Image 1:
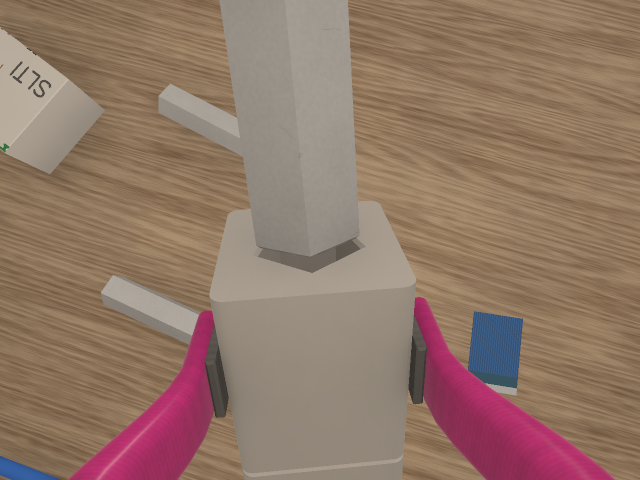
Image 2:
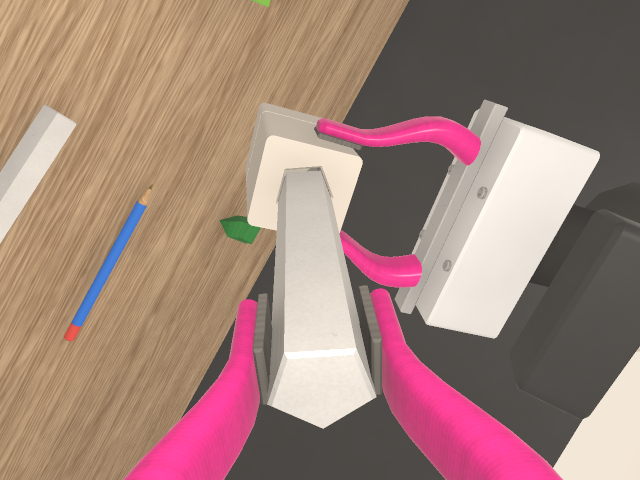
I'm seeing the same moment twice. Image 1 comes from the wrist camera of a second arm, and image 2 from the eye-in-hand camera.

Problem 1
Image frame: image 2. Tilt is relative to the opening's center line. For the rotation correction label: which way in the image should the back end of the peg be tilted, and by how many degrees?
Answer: Right, 5.3°
